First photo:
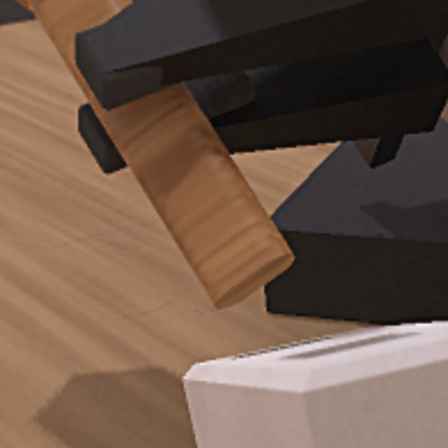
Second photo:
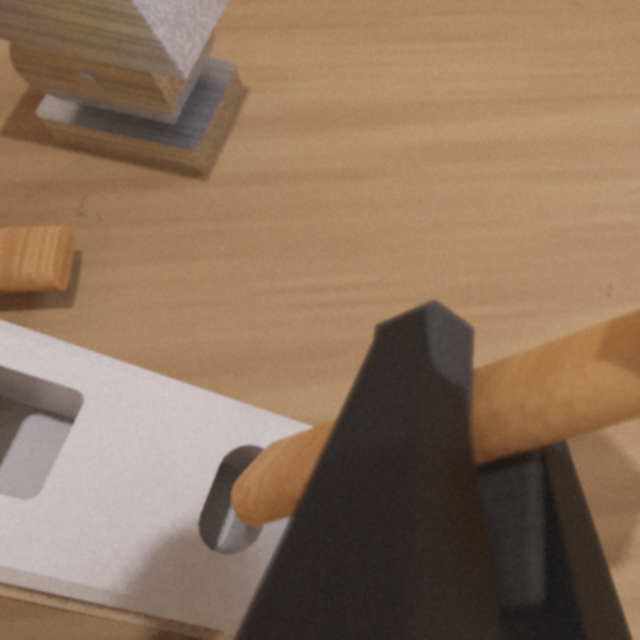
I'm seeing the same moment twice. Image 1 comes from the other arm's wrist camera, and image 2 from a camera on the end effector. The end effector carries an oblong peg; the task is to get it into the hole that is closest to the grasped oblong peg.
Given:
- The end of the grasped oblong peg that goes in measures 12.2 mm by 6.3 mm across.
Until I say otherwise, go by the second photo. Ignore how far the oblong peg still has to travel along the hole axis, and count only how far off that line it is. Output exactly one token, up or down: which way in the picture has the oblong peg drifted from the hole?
up

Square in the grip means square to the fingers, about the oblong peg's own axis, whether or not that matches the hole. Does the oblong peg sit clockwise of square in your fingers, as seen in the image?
Yes

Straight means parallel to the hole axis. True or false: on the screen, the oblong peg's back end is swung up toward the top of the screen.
True

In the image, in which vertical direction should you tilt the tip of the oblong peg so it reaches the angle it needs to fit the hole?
Up

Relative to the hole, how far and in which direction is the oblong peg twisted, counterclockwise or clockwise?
It's twisted 28° clockwise.

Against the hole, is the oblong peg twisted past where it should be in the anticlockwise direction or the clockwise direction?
clockwise

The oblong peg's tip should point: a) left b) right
b

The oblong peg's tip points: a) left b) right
a

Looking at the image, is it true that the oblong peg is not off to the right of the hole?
No

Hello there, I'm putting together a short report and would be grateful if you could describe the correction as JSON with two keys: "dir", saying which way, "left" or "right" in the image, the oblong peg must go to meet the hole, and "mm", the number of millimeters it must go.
{"dir": "left", "mm": 1.3}

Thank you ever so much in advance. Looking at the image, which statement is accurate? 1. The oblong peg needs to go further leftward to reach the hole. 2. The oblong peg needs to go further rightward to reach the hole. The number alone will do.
1
